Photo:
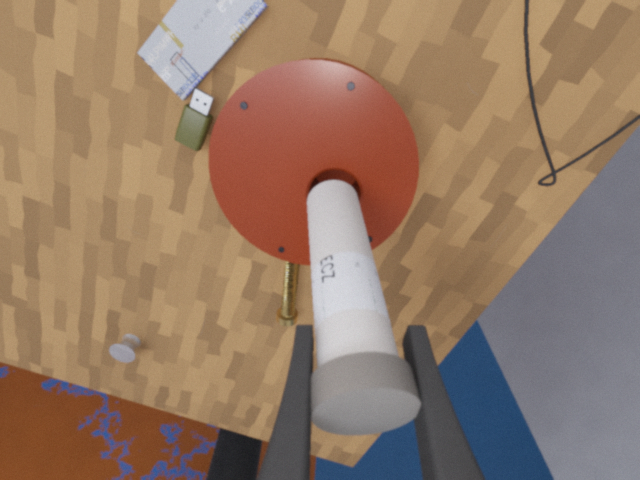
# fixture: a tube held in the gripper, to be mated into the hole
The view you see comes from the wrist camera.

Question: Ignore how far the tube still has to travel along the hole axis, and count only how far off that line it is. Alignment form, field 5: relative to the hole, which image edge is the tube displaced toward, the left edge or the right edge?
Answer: Left edge

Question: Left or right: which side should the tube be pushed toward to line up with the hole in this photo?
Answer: right

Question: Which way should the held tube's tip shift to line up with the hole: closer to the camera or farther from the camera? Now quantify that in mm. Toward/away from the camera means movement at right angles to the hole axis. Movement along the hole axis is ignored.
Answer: Farther, 3.7 mm

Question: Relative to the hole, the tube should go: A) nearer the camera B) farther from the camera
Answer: B

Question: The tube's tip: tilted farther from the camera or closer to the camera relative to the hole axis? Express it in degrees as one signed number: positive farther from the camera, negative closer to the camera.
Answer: -12

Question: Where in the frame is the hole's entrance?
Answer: (334,196)

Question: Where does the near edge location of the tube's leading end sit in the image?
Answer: (334,181)

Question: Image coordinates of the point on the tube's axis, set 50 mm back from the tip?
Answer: (343,268)

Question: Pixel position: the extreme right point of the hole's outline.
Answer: (360,198)

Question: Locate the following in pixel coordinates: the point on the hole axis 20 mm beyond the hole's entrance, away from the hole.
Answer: (333,210)

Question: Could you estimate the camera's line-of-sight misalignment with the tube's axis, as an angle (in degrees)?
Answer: 35 deg

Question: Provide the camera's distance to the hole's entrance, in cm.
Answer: 20.0 cm

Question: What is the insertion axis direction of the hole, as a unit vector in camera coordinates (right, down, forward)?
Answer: [0.07, -0.48, 0.87]

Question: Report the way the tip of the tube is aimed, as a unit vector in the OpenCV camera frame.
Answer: [-0.06, -0.65, 0.75]

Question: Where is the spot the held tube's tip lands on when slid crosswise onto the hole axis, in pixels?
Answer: (333,207)

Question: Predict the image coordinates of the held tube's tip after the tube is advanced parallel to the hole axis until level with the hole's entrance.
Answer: (333,189)

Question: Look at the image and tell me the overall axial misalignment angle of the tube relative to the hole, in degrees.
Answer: 14 deg
